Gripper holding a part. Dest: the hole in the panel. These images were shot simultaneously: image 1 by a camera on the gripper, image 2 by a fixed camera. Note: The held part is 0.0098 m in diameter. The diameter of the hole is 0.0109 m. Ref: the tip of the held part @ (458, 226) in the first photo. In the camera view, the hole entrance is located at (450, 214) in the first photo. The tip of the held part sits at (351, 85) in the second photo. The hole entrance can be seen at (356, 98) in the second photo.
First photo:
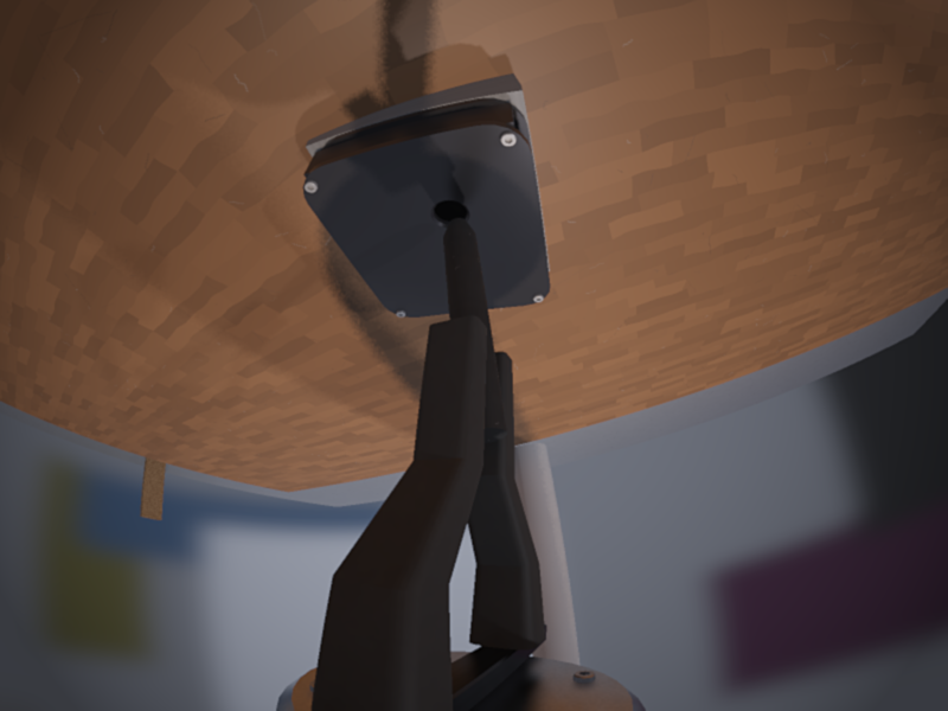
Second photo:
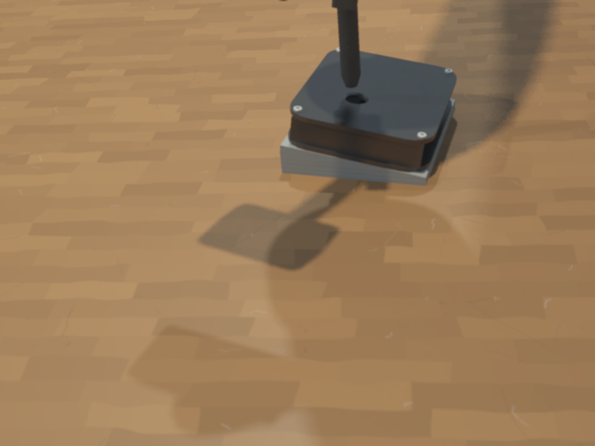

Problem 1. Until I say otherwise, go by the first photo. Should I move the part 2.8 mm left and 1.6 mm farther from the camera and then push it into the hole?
Not yet. Swing the part's back end 7 degrees left and 5 degrees farther from the camera, pivoting on its tip. Then make that move, and push it straight in.

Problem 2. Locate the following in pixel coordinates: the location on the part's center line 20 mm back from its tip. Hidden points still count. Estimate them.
(463, 272)

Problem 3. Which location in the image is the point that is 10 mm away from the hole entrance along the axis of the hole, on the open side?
(447, 236)

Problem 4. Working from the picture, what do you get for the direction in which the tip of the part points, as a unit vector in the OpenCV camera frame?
[-0.11, -0.86, 0.50]

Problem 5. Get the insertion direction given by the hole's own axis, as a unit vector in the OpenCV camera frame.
[0.02, -0.90, 0.43]

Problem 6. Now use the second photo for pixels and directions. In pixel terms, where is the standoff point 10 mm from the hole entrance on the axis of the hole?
(358, 79)

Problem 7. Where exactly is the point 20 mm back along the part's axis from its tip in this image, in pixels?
(349, 47)

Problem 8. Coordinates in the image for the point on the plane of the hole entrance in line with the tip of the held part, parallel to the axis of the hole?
(350, 97)

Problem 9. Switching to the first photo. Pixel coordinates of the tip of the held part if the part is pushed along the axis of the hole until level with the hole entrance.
(459, 211)

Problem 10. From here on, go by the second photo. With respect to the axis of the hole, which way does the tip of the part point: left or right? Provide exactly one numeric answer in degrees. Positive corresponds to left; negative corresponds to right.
-9

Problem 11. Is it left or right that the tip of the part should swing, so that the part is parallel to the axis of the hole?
Left
